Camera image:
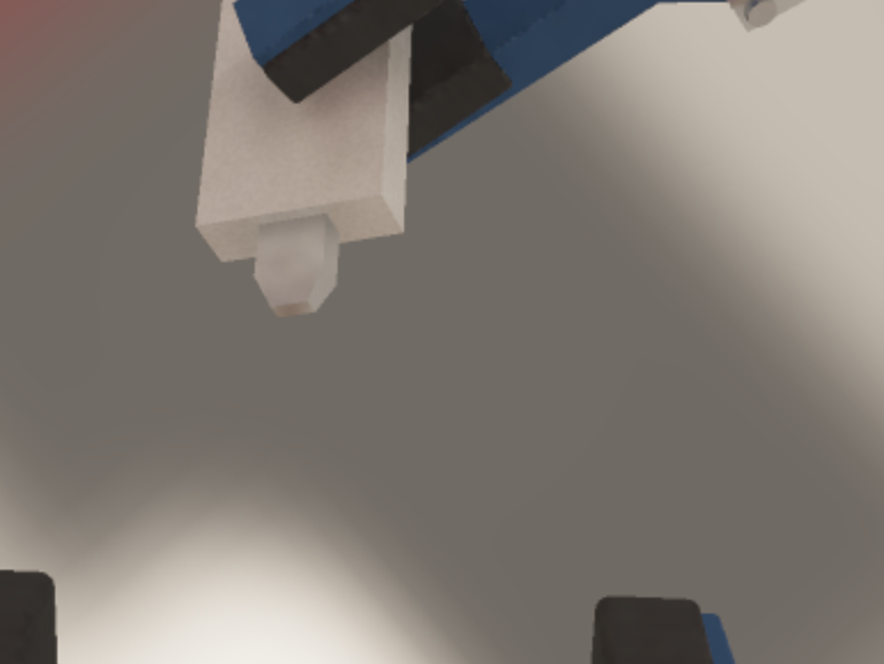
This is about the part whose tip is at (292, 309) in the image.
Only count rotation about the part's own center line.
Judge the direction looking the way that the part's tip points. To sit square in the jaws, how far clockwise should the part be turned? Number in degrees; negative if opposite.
12
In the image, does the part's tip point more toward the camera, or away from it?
toward
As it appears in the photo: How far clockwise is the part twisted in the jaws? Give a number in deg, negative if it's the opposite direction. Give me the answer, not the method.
12
